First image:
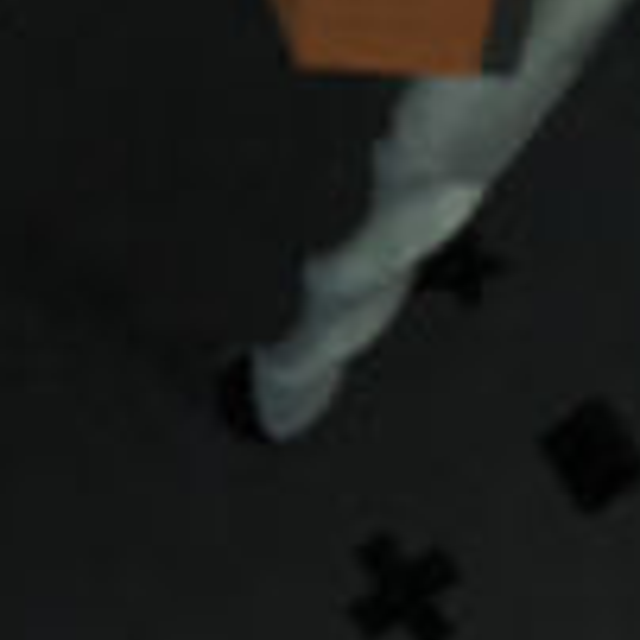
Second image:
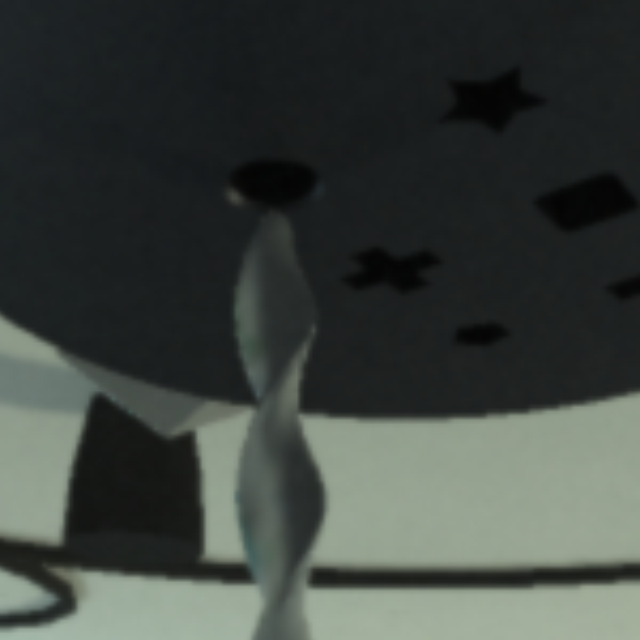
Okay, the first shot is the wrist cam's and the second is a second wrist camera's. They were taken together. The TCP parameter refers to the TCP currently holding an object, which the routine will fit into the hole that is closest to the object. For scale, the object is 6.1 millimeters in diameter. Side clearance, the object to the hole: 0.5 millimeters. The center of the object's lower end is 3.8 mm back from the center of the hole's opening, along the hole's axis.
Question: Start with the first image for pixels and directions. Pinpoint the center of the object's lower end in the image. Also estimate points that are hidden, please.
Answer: [275, 399]
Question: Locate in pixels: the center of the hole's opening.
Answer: [262, 394]
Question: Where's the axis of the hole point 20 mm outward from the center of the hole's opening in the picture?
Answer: [328, 333]
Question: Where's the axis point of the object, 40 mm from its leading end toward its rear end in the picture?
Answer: [452, 134]
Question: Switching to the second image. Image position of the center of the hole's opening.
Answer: [273, 187]
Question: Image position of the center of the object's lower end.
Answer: [274, 235]
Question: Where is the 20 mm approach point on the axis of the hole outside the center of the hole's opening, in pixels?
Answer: [273, 423]
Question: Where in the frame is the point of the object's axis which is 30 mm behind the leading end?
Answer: [284, 597]
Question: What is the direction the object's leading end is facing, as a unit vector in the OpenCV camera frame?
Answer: [-0.03, -0.69, 0.72]
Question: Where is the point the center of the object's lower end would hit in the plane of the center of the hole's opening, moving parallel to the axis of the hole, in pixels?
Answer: [274, 194]
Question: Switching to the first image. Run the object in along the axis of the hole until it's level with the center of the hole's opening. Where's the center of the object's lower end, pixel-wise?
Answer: [264, 409]
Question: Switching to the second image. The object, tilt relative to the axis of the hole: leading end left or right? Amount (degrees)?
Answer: Left, 1°
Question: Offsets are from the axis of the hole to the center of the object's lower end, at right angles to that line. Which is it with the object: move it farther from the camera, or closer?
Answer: Move it closer to the camera, 1.2 mm.
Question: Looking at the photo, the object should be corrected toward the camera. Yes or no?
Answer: Yes
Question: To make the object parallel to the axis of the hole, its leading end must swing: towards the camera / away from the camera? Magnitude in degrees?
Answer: Towards, 9°
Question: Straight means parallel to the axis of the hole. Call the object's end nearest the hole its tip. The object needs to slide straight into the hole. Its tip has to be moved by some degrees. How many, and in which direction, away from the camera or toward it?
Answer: 9 degrees, toward the camera.
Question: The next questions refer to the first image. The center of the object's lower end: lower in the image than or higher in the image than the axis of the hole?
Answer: Lower
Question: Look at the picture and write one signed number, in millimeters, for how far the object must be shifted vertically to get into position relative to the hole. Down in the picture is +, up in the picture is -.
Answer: -1.2 mm
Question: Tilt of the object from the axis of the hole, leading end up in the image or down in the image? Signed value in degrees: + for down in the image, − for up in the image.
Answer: 9
